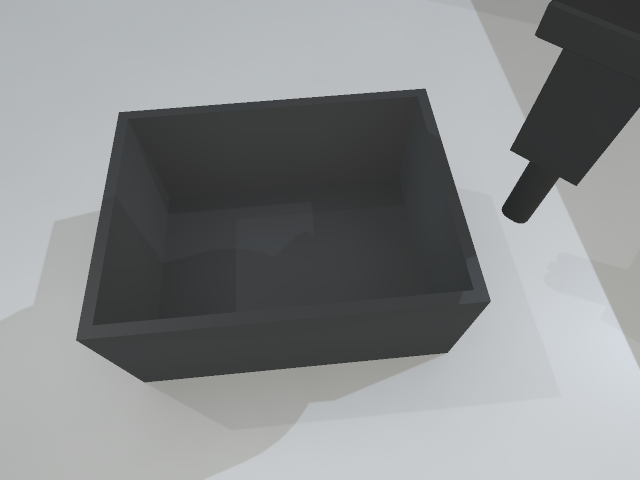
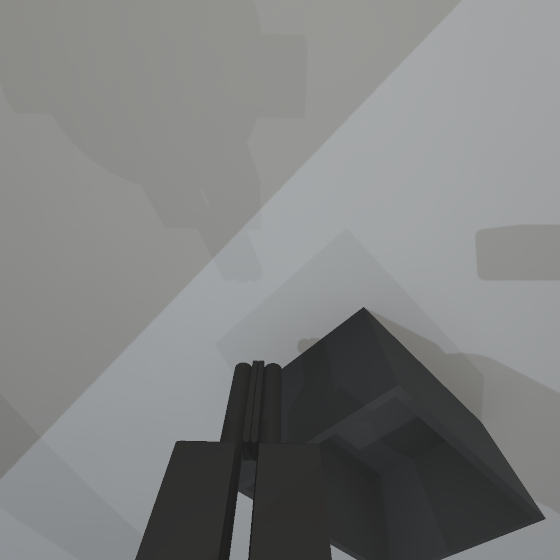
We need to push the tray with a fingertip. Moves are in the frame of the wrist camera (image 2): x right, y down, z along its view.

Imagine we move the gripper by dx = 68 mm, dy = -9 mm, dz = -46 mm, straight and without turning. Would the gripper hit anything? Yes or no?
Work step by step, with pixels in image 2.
Path of the gripper's tip: (258, 369) to (491, 382)
Height above the table: 36 mm to 72 mm
Nothing is in the way.
Answer: No
